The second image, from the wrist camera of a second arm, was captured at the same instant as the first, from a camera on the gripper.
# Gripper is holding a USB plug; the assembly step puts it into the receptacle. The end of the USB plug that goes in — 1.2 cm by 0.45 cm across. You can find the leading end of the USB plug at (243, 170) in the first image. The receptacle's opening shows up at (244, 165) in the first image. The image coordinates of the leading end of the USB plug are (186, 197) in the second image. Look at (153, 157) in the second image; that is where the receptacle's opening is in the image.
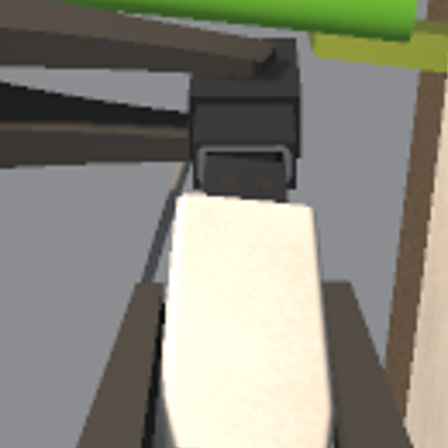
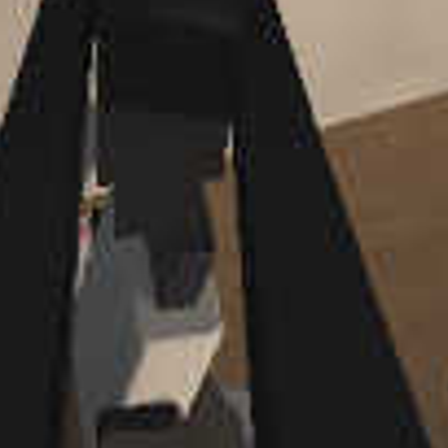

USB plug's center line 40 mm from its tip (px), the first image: (243, 398)
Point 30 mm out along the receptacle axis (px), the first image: (241, 279)
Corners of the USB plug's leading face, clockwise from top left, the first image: (204, 153), (286, 162), (282, 187), (201, 178)
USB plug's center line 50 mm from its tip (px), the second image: (111, 397)
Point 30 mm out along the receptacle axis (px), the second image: (149, 296)
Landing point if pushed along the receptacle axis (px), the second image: (188, 155)
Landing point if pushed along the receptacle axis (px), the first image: (244, 144)
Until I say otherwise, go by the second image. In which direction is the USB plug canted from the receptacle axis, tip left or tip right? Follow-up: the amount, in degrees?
Right, 9°
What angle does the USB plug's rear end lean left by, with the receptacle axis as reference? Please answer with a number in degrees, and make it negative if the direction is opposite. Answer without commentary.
9
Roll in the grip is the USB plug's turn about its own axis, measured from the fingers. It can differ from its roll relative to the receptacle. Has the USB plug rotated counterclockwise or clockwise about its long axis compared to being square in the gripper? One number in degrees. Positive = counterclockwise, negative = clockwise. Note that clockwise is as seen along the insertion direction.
-7
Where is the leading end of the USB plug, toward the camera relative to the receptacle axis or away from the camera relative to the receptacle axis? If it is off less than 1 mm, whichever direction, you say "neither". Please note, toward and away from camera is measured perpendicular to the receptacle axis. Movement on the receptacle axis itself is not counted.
neither
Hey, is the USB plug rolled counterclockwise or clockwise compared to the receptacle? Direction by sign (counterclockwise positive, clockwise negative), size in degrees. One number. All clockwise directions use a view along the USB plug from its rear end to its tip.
-8
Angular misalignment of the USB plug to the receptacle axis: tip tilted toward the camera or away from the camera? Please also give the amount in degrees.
Away, 1°
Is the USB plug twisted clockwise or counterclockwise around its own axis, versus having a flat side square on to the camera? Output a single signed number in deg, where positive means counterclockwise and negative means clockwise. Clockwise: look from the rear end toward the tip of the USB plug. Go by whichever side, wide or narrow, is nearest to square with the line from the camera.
-33
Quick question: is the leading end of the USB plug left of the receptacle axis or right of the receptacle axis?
Right
